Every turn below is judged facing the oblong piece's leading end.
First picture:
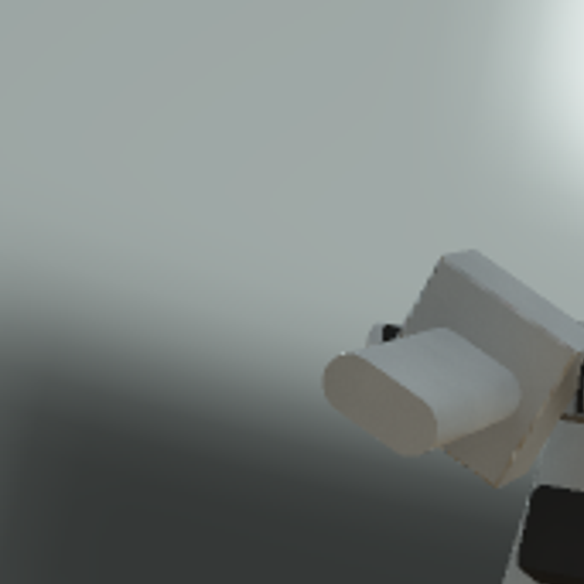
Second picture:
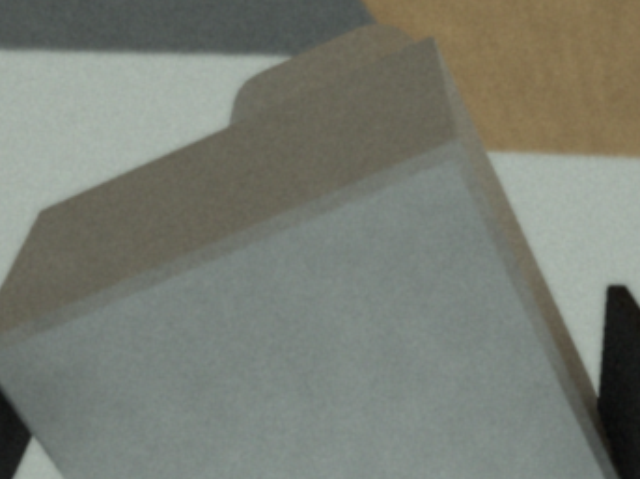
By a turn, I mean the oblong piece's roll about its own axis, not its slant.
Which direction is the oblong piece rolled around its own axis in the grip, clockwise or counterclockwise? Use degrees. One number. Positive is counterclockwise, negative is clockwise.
-26
